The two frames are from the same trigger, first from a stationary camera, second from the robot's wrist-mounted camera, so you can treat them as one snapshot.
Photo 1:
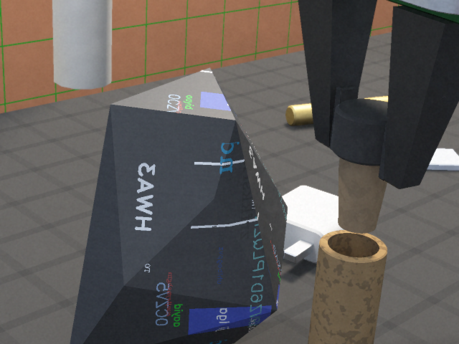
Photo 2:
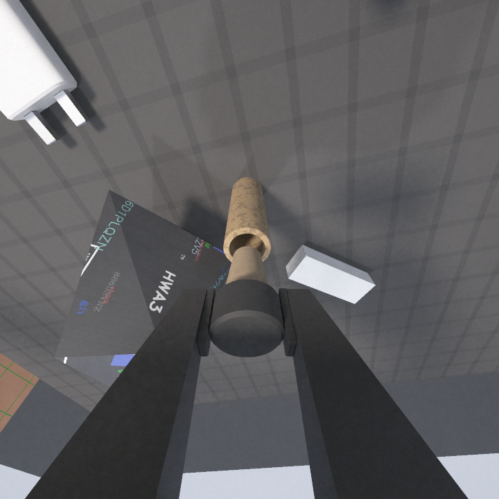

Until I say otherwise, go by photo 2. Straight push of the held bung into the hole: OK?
Yes. It's lined up and straight, so push it straight in.
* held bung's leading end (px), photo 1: (356, 224)
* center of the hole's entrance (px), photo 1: (353, 244)
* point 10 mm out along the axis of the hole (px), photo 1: (357, 214)
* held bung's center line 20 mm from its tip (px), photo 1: (365, 162)
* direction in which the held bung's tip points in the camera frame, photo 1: [-0.06, 0.92, 0.40]
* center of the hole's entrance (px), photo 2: (247, 249)
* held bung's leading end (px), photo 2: (247, 257)
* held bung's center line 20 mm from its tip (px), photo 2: (247, 294)
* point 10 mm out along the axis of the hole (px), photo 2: (247, 263)
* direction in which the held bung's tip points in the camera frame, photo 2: [0.00, -0.57, 0.82]
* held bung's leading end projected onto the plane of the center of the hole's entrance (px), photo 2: (247, 248)
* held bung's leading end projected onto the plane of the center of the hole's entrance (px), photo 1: (354, 244)
